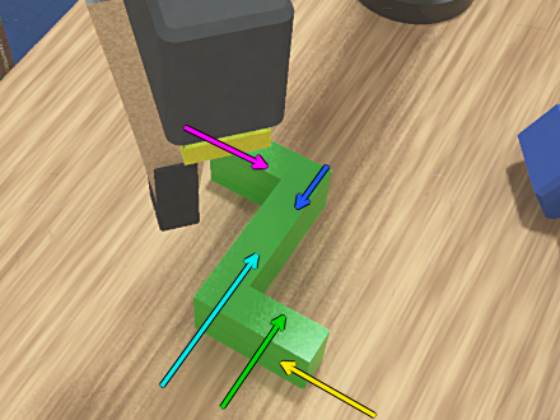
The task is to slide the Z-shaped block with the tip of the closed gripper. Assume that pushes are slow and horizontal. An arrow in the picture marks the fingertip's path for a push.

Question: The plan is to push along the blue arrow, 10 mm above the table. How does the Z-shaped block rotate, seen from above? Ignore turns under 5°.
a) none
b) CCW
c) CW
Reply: a
